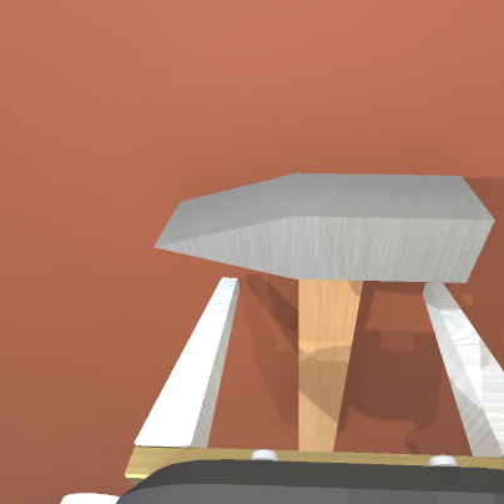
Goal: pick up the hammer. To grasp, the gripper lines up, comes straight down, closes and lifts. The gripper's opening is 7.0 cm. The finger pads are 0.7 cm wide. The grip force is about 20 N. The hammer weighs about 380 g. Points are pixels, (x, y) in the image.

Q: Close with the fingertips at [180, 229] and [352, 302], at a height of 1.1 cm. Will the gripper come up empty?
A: Yes
